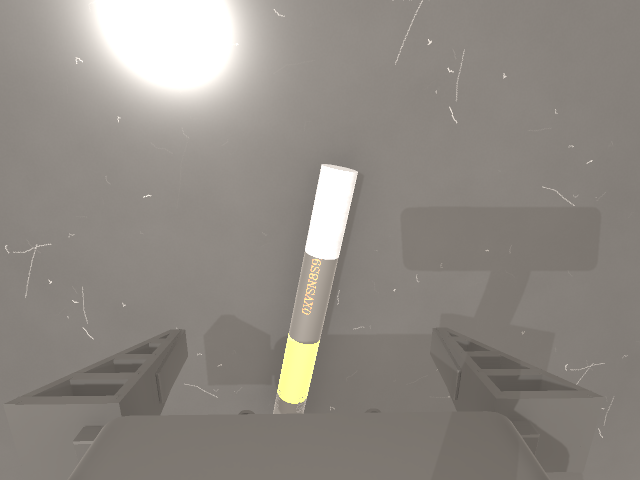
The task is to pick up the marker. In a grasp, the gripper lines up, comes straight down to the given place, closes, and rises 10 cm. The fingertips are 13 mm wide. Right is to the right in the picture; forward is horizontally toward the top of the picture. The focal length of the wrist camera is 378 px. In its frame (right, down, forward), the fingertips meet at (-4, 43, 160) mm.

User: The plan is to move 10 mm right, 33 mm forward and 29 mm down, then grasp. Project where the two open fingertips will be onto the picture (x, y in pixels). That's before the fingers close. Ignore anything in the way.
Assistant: (219, 245) and (438, 245)

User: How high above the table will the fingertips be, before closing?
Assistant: 7 mm

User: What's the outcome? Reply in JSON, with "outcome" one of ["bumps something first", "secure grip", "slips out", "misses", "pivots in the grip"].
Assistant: {"outcome": "secure grip"}

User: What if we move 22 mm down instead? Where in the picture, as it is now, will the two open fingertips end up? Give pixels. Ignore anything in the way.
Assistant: (201, 316) and (416, 314)
